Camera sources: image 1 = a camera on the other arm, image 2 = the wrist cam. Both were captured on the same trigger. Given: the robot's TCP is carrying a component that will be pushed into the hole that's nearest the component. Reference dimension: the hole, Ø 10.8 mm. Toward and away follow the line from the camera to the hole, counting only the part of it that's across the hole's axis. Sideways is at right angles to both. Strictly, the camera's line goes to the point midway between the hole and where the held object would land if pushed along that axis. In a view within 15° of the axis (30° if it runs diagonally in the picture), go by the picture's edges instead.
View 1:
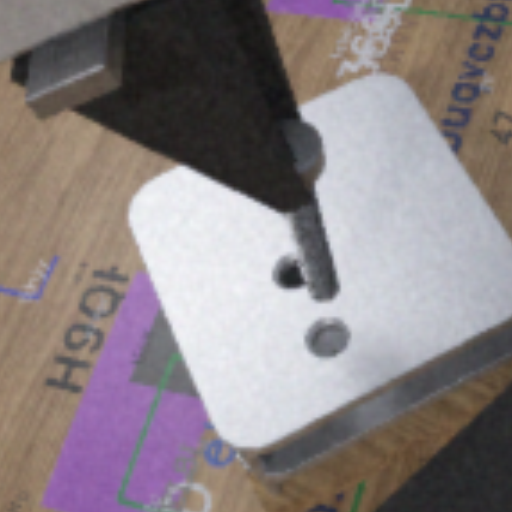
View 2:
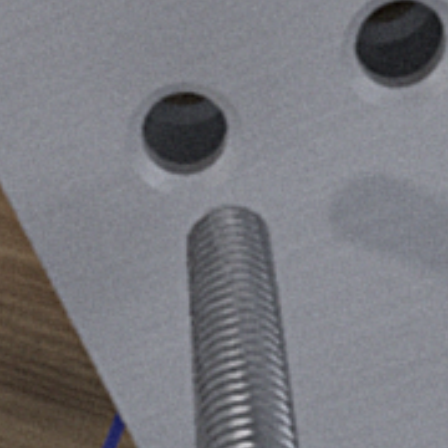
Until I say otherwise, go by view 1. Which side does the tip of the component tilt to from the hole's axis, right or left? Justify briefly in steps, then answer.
Tip at (324,289)
30 mm back along its center line: (307,231)
If it were straight, that would be at (300,233)
The difference has a component of 7.0 px right
At about 3.67 px/mm, that's 7.0 / 3.67 = 1.9 mm
Its rear end leans asin(1.9 / 30) = 4° that way, so its tip points left
Final answer: left
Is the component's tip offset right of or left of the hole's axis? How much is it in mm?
right, 5.0 mm
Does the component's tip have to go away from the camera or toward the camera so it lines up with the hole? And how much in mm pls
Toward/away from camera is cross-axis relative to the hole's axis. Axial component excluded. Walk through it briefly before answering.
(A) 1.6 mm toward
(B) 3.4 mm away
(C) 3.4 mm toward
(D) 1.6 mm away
View 1: tip at (324,289), hole at (327,337)
View 2: tip at (228,240), hole at (184,140)
Let g be the gap along the axis, d the offset away from view 1's camera, and s the offset to the right in view 1
s ≈ 5.0 mm
In view 1 it looks 13.1 mm out along the axis: 0.51 g + 0.86 d - 0.01 s = 13.1
In view 2 it looks 4.8 mm across the axis (right is positive): 0.95 d + 0.32 s = 4.8
Solving: g = 20.1 mm, d = 3.4 mm
Final answer: C
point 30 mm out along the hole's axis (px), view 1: (304,288)
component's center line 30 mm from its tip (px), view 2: (241,389)
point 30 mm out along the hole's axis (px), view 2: (186,250)
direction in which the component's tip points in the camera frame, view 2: [0.01, -0.65, 0.76]
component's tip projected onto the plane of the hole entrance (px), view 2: (223,167)
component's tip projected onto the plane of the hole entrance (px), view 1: (338,322)
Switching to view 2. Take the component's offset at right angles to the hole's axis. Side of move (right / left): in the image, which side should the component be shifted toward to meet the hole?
Left
